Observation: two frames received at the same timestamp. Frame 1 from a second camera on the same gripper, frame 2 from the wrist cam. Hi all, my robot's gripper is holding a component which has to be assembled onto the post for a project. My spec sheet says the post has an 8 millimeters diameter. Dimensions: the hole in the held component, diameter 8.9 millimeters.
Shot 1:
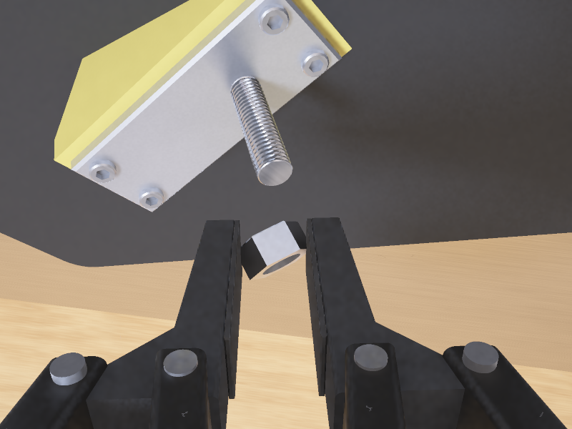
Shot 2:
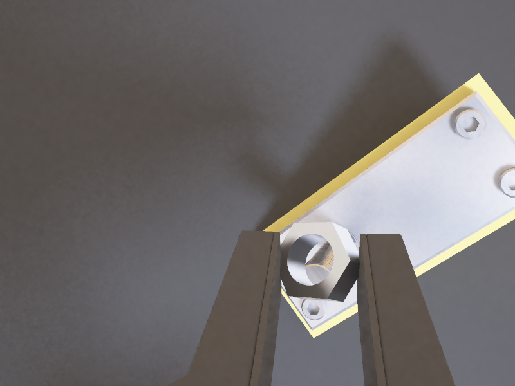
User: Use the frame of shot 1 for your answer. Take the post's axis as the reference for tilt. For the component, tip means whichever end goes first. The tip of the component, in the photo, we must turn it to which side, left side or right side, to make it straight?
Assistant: right

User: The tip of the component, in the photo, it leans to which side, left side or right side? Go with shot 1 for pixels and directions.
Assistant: left

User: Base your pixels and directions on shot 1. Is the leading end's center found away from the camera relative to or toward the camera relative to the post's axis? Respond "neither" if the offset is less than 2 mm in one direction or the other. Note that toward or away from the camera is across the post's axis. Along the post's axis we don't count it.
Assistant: away

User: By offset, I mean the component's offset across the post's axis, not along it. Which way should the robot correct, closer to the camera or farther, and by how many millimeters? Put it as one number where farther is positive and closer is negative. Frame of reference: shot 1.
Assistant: -6 mm

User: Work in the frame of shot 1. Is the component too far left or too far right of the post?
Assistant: left

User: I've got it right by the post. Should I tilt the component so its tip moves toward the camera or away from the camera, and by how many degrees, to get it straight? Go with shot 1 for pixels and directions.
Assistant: Tip away from the camera, 26°

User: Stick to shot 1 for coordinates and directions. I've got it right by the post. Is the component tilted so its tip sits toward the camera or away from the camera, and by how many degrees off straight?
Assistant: Tip toward the camera, 26°
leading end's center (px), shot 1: (266, 235)
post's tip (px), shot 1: (275, 173)
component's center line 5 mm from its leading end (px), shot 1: (277, 256)
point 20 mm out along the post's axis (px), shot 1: (300, 245)
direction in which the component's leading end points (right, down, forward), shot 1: [-0.47, -0.86, 0.22]
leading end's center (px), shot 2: (327, 264)
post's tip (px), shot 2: (315, 282)
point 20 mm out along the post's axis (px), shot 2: (287, 320)
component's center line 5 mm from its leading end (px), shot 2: (314, 260)
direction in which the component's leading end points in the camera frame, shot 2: [0.55, 0.25, 0.80]
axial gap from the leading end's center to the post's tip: 10 mm
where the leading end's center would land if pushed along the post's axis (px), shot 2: (338, 249)
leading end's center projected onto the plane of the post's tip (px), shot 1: (255, 200)

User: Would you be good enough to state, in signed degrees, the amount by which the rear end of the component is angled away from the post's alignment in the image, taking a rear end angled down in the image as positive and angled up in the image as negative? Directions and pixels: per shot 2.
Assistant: -23°

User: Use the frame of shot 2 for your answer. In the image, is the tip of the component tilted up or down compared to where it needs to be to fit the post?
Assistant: down
